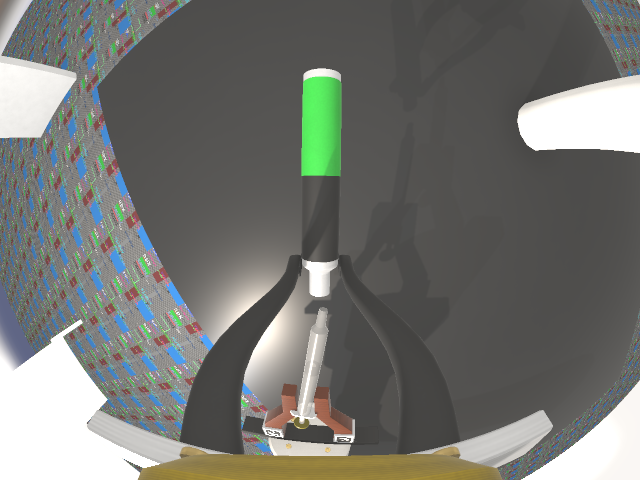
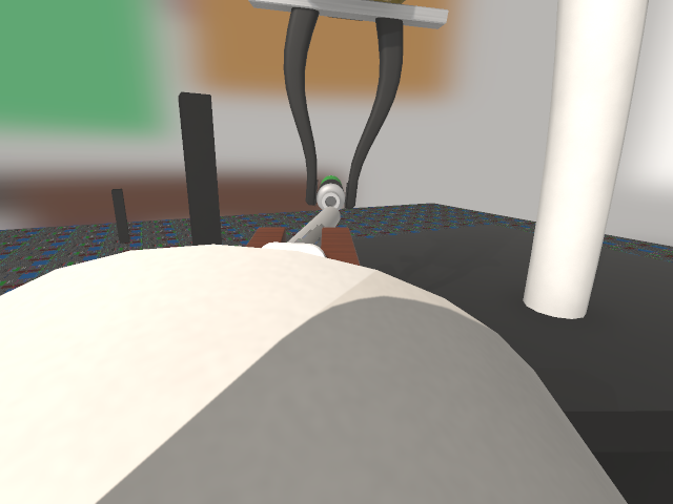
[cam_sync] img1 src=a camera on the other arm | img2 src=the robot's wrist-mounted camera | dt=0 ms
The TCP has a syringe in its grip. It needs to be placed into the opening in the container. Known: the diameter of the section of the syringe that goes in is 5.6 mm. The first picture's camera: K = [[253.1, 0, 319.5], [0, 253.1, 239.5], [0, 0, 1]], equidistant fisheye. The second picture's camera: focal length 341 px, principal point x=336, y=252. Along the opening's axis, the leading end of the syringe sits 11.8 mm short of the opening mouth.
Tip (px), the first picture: x=323, y=309
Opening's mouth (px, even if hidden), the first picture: x=319, y=292
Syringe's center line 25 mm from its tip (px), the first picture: x=316, y=345
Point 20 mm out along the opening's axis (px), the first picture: x=319, y=325
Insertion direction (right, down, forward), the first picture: [0.01, -0.97, -0.23]
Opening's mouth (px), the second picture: x=330, y=201
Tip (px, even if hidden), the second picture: x=334, y=212
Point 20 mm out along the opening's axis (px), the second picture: x=330, y=206
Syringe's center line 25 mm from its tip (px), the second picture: x=327, y=220
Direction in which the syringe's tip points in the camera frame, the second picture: [0.13, -0.27, 0.96]
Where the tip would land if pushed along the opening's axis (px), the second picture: x=334, y=208
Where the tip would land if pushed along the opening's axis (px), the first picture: x=323, y=289
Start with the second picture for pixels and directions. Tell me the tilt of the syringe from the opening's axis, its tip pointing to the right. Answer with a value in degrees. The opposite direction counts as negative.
+7.9
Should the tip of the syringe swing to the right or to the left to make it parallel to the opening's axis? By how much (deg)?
7.9 degrees left
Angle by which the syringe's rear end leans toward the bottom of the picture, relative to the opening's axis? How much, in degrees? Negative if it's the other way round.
-0.2
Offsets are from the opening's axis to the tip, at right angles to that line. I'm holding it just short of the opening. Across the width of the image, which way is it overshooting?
To the right.
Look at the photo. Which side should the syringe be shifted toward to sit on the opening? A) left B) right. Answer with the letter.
A
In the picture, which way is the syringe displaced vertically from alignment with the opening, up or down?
Down
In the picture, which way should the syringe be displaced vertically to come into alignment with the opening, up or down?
Up
